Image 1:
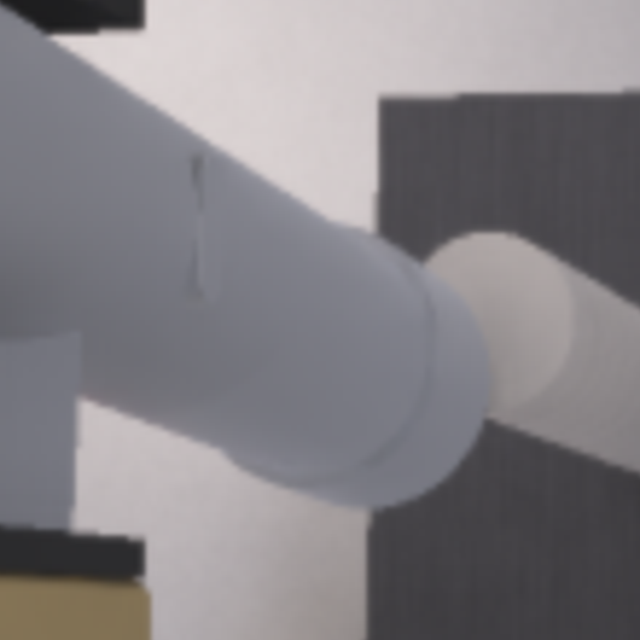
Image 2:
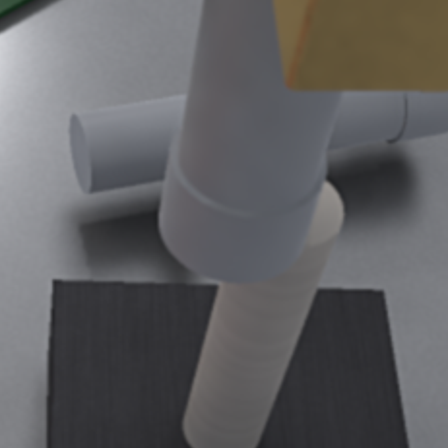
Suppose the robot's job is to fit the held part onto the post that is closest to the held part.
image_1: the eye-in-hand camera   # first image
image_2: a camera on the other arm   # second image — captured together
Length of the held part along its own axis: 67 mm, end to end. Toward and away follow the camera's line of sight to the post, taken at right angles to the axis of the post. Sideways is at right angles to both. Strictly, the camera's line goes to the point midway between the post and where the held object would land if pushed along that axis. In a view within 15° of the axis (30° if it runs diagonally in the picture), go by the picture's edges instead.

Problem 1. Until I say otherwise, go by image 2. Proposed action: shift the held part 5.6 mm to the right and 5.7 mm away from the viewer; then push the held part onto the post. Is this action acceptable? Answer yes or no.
No. Tilt the held part's rear end 3° toward the viewer, pivoting on its leading end. Then make that move, and slide it straight on.
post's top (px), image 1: (486, 322)
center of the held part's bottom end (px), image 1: (369, 383)
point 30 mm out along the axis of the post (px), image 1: (319, 242)
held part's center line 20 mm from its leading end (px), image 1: (249, 323)
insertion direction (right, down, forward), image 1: [0.19, 0.02, 0.98]
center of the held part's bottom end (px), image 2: (231, 227)
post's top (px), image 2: (293, 206)
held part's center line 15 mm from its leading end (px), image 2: (256, 125)
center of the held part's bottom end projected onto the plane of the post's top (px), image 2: (230, 233)
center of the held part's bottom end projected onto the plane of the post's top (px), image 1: (374, 385)
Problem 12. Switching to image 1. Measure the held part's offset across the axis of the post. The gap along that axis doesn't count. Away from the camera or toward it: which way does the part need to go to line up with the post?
toward
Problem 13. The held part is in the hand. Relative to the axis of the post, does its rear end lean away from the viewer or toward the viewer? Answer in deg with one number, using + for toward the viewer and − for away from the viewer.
-1
